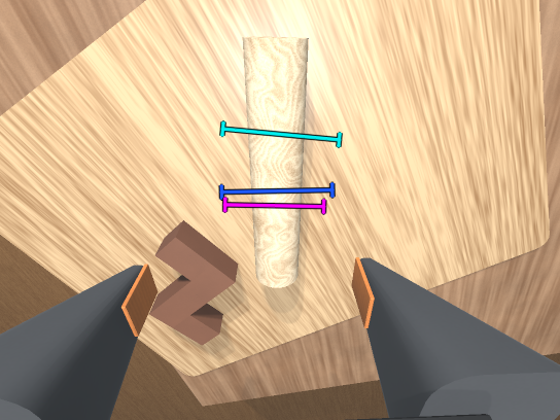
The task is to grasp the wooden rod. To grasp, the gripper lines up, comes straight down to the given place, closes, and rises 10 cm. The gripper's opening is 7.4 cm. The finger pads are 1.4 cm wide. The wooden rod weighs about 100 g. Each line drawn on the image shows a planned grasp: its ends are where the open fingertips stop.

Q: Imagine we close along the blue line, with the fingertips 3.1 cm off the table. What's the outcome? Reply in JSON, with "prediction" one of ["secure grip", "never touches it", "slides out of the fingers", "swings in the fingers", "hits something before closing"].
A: {"prediction": "slides out of the fingers"}
